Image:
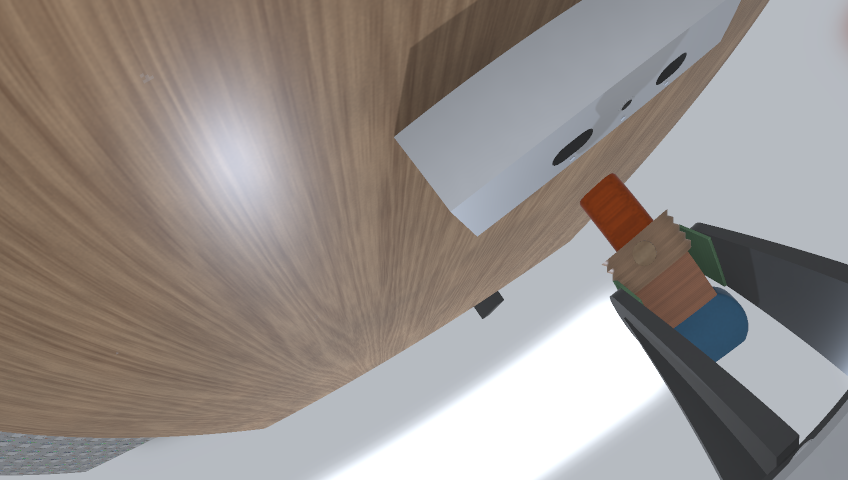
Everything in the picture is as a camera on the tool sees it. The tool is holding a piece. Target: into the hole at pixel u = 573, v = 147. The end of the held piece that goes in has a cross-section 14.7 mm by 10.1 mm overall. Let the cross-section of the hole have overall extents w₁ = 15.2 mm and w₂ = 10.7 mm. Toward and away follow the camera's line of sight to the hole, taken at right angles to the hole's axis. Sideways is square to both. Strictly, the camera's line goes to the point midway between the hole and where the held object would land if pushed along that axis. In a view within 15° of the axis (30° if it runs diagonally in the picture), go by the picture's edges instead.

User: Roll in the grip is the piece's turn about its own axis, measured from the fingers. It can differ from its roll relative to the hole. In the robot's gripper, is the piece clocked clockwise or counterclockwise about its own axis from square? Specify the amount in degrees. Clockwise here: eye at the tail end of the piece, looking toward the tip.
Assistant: Counterclockwise, 20 degrees
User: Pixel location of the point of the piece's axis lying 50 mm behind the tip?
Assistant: (695, 322)
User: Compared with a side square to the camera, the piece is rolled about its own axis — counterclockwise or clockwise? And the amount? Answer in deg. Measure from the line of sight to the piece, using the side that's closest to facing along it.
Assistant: Counterclockwise, 4 degrees
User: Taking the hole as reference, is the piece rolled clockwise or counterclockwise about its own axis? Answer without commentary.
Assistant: Counterclockwise
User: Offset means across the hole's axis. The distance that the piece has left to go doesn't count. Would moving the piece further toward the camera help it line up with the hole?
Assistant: Yes
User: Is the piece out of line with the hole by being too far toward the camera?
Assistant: No
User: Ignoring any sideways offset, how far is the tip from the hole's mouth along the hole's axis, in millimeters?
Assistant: 11 mm
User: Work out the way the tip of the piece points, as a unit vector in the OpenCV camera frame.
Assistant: [-0.52, -0.78, 0.35]
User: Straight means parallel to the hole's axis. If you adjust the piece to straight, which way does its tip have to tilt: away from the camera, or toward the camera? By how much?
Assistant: Toward the camera, 2 degrees
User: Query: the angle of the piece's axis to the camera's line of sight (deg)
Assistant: 80 degrees
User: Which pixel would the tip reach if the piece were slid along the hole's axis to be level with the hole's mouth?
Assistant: (574, 162)
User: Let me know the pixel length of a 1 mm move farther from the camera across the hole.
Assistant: 1.0
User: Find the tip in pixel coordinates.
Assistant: (596, 188)
